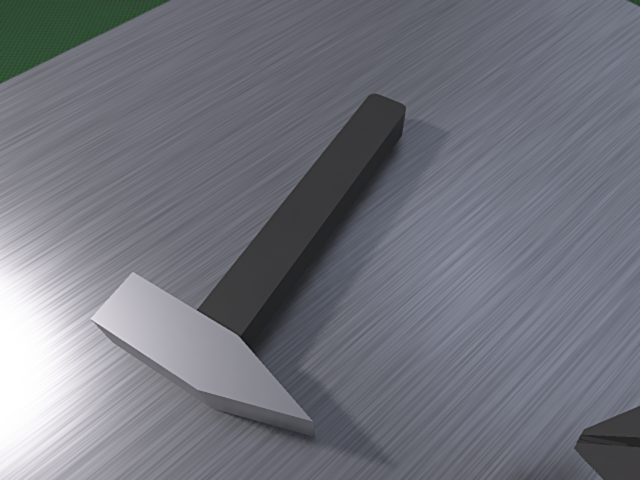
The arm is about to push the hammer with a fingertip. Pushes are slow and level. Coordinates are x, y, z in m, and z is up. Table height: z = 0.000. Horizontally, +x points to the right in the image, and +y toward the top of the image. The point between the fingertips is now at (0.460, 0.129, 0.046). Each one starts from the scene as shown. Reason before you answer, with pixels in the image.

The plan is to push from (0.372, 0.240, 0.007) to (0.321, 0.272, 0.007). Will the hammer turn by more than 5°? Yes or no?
Center of mass: (206, 336)
Path: (353, 257) to (268, 214)
Looking along the push, its line passes 0.085 m right of the center of mass.
Pushing on the right turns it counterclockwise.
Answer: Yes

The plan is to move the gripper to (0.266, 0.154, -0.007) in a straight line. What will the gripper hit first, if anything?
Path of the gripper's tip: (582, 443) to (155, 415)
Height above the table: 0.046 m to -0.007 m
After 0.111 m, a finger hits the hammer at (313, 427).
Answer: The hammer

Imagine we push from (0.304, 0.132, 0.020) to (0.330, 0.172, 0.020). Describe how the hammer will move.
Center of mass: (206, 336)
Path: (212, 451) to (274, 364)
Looking along the push, its line passes 0.040 m right of the center of mass.
Pushing on the right turns it counterclockwise.
Answer: It slides, and turns counterclockwise by about 25° (seen from above).

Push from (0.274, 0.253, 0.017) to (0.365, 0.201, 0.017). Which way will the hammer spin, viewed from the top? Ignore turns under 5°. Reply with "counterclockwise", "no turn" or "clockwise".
Center of mass: (206, 336)
Path: (184, 232) to (343, 313)
Looking along the push, its line passes 0.046 m left of the center of mass.
Pushing on the left turns it clockwise.
Answer: clockwise

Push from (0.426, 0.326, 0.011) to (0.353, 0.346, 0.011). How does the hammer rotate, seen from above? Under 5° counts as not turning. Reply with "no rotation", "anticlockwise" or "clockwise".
Center of mass: (206, 336)
Path: (431, 142) to (319, 122)
Looking along the push, its line passes 0.167 m right of the center of mass.
Pushing on the right turns it counterclockwise.
Answer: anticlockwise
